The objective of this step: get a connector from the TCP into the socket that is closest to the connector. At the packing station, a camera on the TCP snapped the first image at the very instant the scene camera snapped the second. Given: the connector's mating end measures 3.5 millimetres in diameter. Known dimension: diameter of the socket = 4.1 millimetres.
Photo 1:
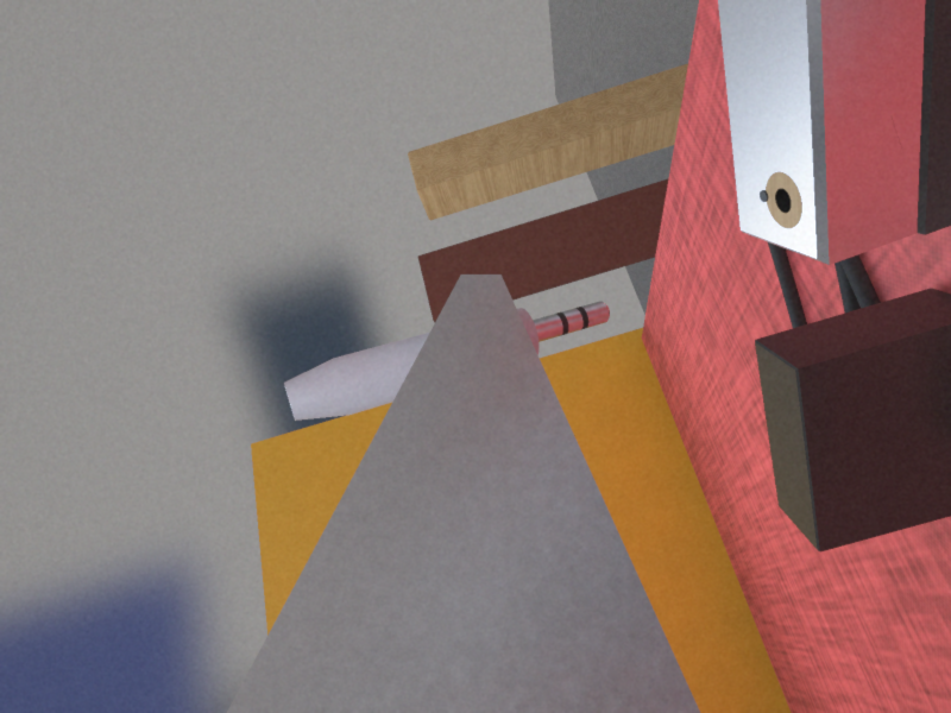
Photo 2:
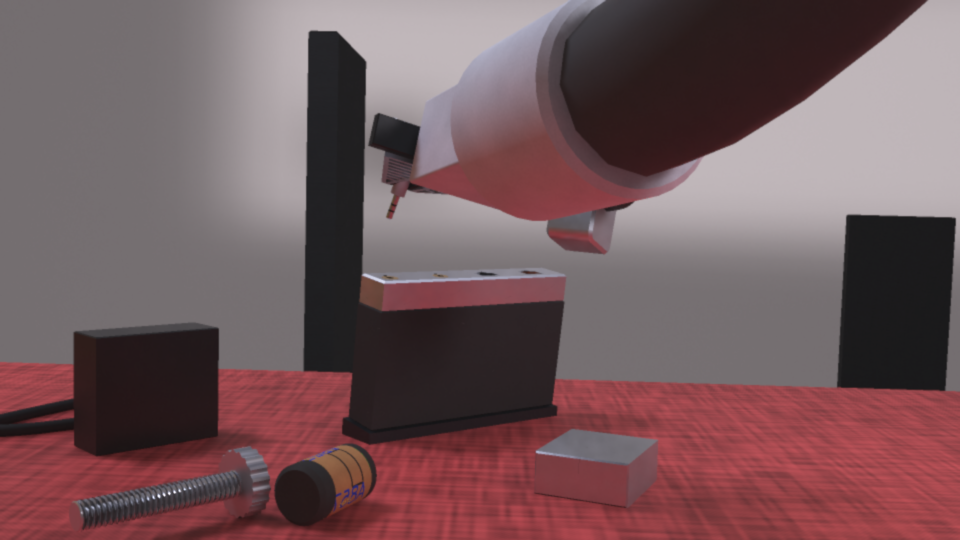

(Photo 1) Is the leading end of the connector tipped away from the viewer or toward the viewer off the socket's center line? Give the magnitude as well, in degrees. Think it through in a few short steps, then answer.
If it were straight, the connector would be seen about 75° from end-on
It's seen about 60° from end-on
Its rear end leans 75 - 60 = 15° toward the viewer, so its leading end points away from the viewer
Final answer: away, 15 degrees
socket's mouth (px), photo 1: (783, 200)
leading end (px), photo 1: (605, 311)
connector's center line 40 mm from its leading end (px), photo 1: (357, 382)
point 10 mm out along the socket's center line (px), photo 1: (726, 220)
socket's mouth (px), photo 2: (390, 277)
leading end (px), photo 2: (388, 218)
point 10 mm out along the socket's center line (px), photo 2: (391, 259)
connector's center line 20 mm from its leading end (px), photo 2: (401, 184)
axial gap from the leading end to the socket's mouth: 33.4 mm
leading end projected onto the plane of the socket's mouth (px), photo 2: (383, 279)
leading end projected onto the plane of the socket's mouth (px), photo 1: (798, 242)

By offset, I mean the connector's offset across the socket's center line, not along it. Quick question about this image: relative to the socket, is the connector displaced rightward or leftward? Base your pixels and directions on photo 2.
It's displaced leftward.

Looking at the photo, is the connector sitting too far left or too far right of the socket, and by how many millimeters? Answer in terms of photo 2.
Too far left, 3.6 mm
